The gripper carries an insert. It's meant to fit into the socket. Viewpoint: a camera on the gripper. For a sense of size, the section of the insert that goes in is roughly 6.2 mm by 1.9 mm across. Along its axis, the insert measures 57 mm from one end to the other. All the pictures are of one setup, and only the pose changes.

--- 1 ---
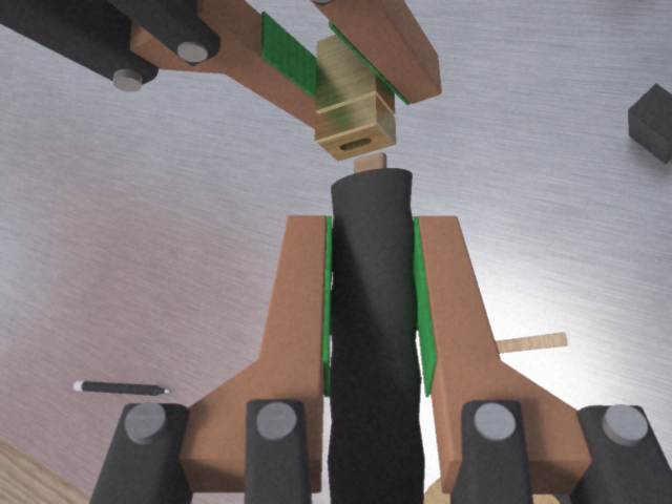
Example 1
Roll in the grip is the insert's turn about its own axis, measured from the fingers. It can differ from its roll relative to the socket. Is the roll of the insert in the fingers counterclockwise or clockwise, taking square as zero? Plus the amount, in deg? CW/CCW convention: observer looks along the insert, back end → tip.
27° counterclockwise
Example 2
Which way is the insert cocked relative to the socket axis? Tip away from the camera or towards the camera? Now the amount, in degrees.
0°
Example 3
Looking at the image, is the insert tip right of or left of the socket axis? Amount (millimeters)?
2.6 mm right
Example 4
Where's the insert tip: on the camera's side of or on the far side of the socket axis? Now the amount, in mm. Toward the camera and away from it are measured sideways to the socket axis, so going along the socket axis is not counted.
1.4 mm to the camera's side
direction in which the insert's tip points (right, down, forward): [0.00, -0.93, 0.38]

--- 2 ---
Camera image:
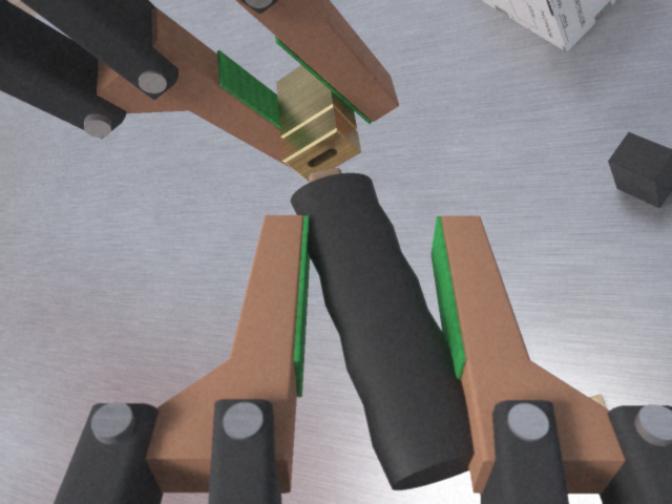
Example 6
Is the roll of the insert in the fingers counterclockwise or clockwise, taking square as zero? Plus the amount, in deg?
2° counterclockwise
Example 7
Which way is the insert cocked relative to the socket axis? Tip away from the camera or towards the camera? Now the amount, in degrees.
4° away
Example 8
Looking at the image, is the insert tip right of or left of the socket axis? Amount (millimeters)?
0.0 mm
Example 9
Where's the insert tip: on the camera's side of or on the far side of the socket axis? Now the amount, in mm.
0.1 mm to the far side
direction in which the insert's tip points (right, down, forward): [-0.28, -0.74, 0.61]

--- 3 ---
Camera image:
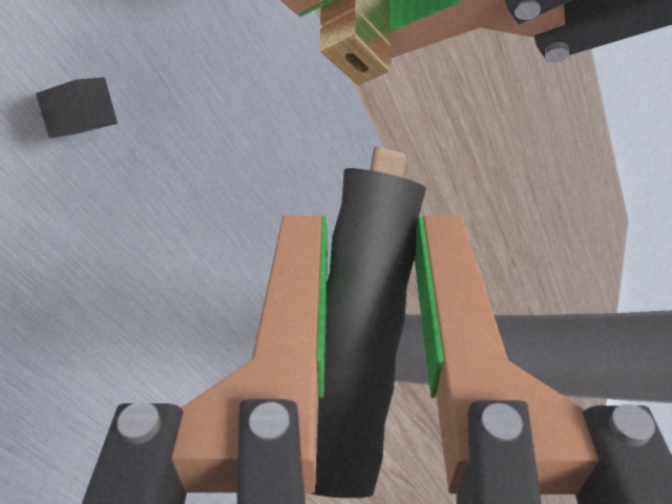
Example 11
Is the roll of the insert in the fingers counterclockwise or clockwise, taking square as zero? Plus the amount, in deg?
22° clockwise
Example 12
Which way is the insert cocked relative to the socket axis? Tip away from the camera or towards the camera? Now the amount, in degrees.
16° towards
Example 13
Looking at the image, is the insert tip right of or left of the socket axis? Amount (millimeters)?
5.8 mm right
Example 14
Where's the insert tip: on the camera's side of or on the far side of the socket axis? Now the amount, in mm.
4.2 mm to the camera's side
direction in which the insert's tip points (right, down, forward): [0.17, -0.98, 0.10]

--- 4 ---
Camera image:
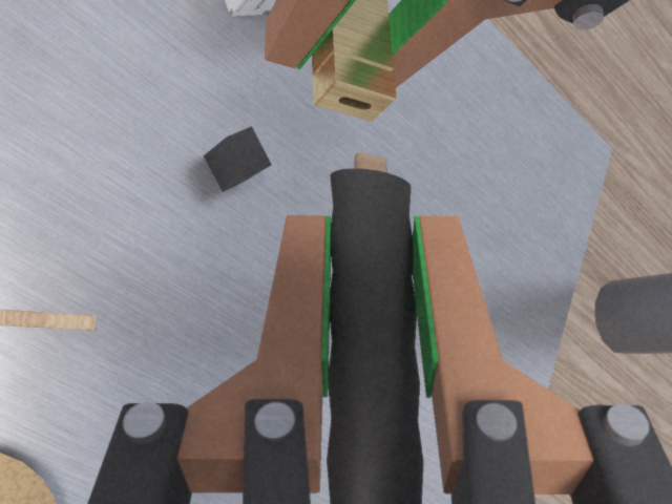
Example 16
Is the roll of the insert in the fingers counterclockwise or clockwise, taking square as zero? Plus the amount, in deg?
23° clockwise
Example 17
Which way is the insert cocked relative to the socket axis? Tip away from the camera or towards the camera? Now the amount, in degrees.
2° away
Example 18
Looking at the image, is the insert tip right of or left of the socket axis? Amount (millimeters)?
2.2 mm right
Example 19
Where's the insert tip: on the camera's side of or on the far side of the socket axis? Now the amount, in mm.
2.8 mm to the far side
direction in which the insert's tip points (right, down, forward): [0.00, -0.93, 0.38]

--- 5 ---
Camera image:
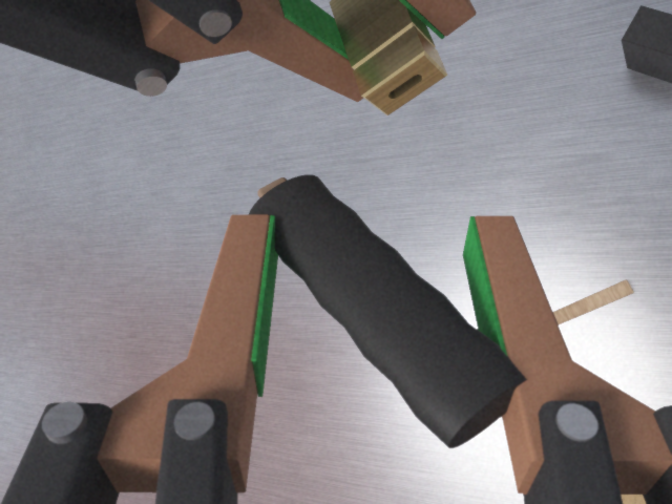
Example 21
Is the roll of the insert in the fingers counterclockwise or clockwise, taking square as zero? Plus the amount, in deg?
9° counterclockwise
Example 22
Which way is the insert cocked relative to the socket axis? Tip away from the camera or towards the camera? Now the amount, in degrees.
13° away
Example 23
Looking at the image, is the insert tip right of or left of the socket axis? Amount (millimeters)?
27.4 mm left
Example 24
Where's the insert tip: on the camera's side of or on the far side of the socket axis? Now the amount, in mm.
11.9 mm to the far side
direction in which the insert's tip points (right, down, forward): [-0.56, -0.57, 0.60]

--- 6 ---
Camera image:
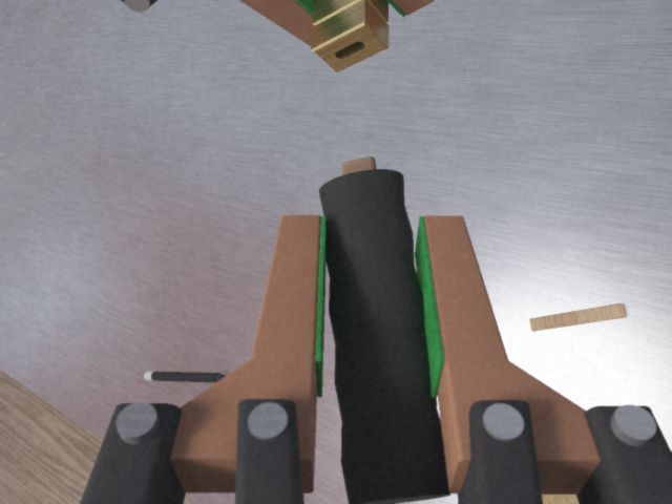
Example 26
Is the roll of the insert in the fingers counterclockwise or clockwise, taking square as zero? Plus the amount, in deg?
13° counterclockwise
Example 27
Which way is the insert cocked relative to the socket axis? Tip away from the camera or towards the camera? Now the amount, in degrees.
4° away
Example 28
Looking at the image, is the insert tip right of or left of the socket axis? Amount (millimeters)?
1.9 mm right
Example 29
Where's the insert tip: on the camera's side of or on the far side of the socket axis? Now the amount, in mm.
2.7 mm to the far side
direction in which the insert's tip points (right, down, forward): [-0.09, -0.88, 0.47]

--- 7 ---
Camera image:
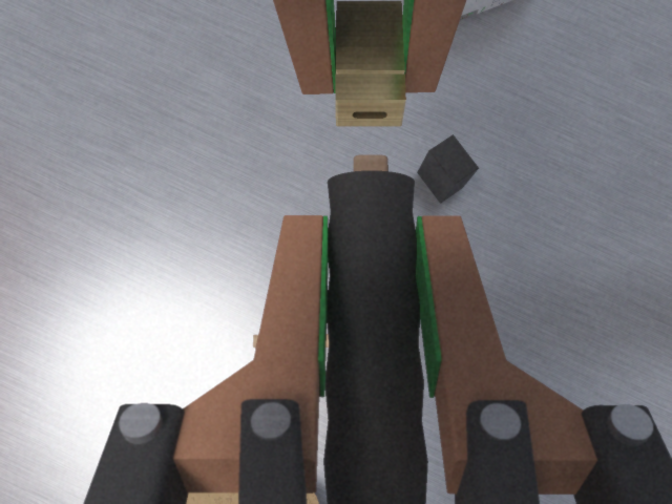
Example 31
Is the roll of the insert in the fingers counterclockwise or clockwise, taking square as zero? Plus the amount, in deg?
0°
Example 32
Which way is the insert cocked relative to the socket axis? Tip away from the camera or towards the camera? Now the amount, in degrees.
0°
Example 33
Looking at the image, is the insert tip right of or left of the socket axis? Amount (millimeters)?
0.0 mm
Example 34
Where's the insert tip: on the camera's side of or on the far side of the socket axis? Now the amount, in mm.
0.0 mm
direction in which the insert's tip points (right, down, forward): [0.00, -0.93, 0.38]

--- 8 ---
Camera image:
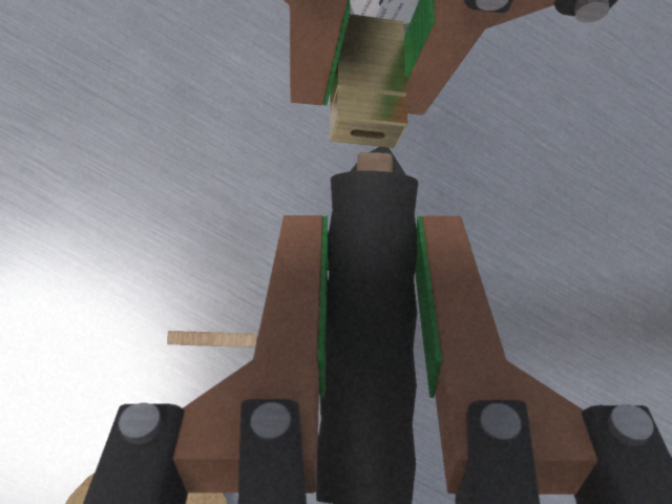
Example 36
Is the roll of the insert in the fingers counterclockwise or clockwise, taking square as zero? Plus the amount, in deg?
0°
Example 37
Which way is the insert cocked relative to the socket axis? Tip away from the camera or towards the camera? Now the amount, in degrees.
4° towards
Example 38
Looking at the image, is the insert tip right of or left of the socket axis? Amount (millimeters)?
1.3 mm right
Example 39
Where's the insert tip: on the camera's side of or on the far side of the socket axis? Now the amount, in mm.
0.7 mm to the camera's side
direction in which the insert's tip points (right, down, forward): [0.05, -0.95, 0.30]
